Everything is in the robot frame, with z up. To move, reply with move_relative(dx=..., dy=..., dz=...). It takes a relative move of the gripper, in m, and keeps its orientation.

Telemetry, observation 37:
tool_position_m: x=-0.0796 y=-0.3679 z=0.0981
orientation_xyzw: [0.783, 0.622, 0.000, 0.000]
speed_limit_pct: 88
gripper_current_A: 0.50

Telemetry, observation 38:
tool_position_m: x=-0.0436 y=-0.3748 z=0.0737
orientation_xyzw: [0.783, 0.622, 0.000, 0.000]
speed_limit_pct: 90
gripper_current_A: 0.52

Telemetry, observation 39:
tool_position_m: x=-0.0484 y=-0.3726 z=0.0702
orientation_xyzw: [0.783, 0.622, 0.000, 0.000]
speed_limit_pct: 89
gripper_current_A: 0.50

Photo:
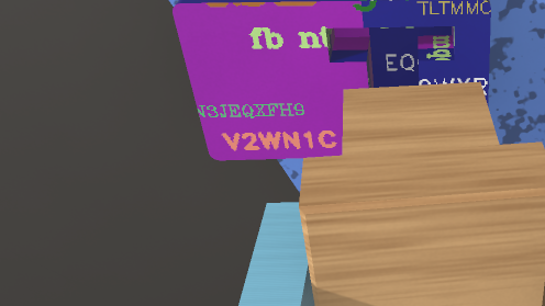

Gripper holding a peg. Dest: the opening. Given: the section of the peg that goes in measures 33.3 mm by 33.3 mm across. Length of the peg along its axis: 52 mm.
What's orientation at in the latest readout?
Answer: [0.783, 0.622, 0.000, 0.000]

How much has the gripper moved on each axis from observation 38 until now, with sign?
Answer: x=-0.0048 y=0.0022 z=-0.0035

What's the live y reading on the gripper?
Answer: -0.3726
